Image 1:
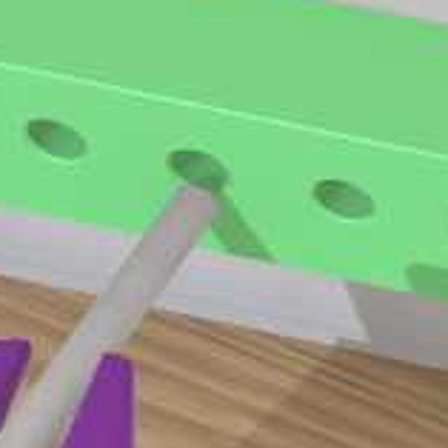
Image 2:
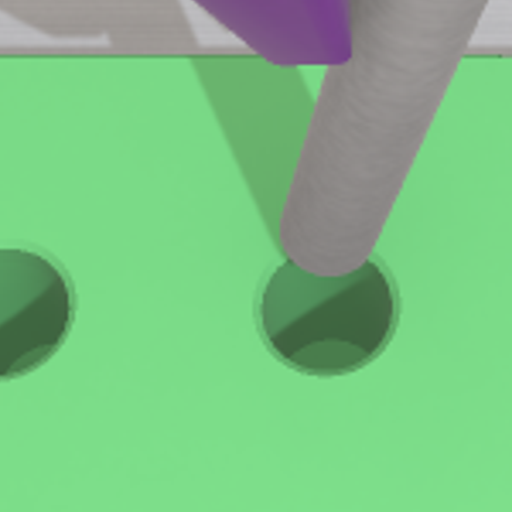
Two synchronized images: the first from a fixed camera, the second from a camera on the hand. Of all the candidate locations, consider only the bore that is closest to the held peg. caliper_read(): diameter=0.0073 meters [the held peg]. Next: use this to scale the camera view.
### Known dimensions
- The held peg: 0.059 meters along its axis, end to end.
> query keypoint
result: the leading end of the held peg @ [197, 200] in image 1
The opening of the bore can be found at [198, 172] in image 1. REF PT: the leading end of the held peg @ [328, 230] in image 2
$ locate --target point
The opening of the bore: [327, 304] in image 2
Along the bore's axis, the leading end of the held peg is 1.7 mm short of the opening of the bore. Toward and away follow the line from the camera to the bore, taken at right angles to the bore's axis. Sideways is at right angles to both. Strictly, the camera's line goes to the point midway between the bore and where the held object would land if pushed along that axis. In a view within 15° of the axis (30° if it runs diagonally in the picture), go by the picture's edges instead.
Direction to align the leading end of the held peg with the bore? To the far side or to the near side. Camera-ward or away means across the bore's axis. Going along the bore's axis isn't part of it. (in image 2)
Near side
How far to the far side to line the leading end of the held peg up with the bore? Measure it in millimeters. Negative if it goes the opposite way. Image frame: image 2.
-5
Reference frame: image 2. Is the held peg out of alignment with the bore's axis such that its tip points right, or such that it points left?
Left
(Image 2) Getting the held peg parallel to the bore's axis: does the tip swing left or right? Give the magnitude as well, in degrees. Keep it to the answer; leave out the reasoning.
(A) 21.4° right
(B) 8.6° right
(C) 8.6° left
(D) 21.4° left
B
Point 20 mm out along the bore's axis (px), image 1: [148, 270]
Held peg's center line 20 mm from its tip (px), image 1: [129, 294]
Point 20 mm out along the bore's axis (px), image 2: [322, 201]
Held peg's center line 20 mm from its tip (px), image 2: [371, 116]
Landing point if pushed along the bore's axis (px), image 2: [328, 238]
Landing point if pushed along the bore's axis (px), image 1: [202, 192]
